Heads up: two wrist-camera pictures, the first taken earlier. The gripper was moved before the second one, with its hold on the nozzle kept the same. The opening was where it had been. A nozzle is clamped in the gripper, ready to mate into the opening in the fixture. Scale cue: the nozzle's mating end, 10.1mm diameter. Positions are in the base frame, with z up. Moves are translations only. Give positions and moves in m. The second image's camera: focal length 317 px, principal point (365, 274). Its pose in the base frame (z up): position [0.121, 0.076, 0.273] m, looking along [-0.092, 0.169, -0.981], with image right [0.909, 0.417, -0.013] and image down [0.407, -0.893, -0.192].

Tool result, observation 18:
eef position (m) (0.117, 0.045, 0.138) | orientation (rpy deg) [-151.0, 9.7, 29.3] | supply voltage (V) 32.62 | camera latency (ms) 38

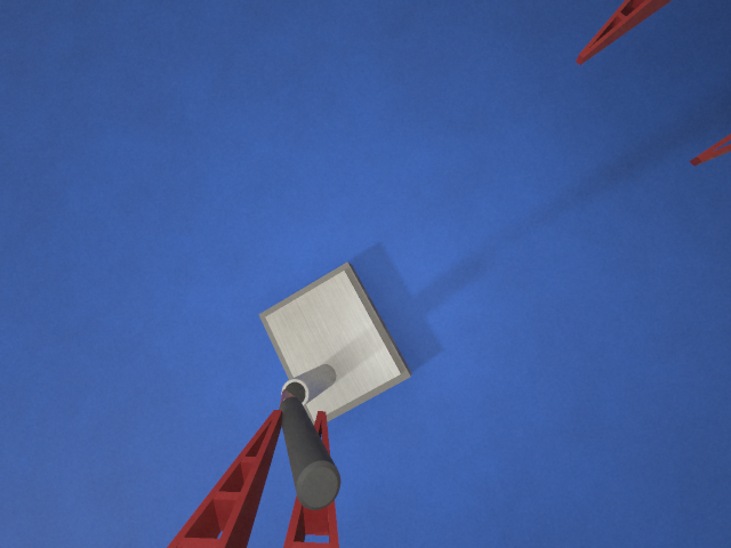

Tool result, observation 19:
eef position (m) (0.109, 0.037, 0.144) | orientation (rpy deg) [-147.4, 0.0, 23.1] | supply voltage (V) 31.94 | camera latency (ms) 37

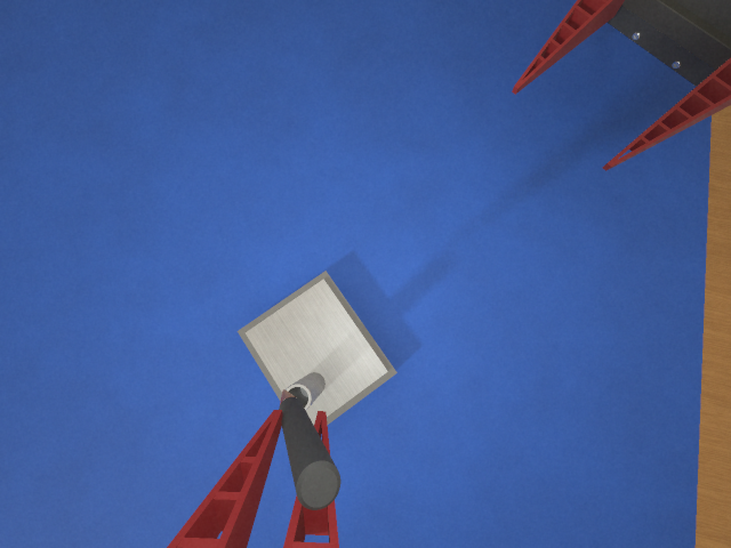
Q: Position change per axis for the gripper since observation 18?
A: (-0.008, -0.008, 0.006)

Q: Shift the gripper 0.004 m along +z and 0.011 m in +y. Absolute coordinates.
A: (0.109, 0.048, 0.148)

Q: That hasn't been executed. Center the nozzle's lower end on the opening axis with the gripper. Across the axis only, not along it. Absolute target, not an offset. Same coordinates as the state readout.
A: (0.117, 0.035, 0.144)
